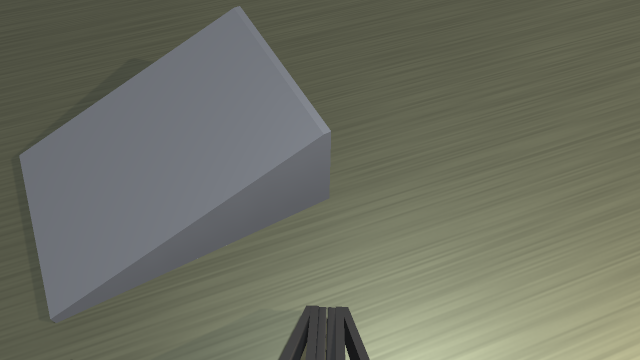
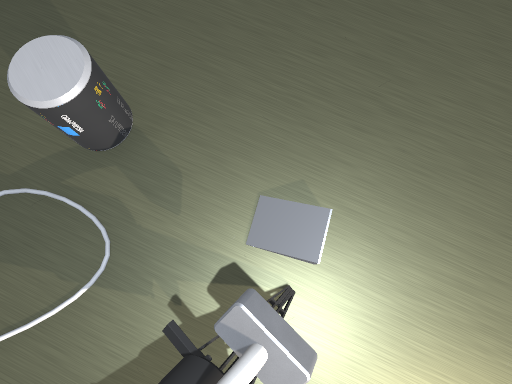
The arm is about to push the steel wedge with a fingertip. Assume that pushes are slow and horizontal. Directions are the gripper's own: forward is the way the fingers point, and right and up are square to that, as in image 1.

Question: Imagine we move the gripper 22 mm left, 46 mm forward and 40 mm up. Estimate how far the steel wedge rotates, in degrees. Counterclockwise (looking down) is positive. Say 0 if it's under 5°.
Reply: 33
